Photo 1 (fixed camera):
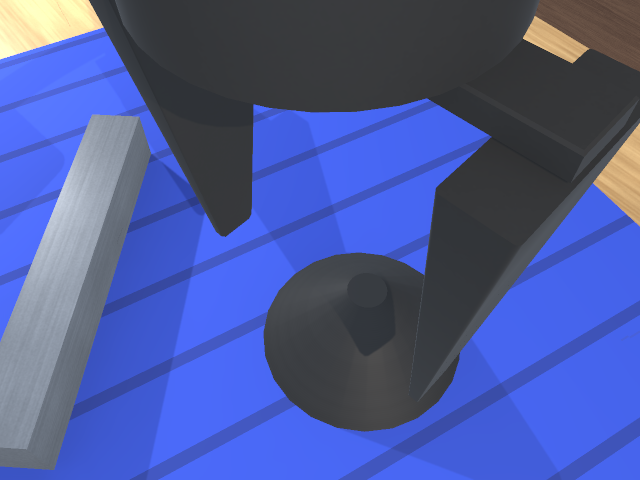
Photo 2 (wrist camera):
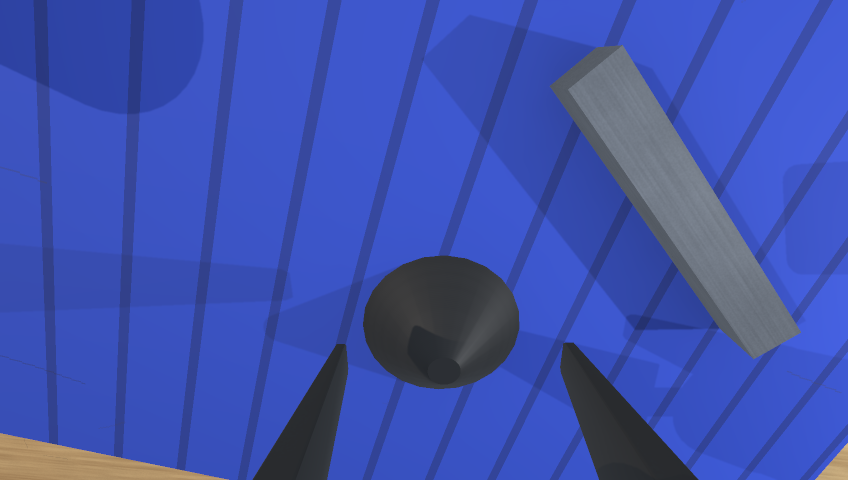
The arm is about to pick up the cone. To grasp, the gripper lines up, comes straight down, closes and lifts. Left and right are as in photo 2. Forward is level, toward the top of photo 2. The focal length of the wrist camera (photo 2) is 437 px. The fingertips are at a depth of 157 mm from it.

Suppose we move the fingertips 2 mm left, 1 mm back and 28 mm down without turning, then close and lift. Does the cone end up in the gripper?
No
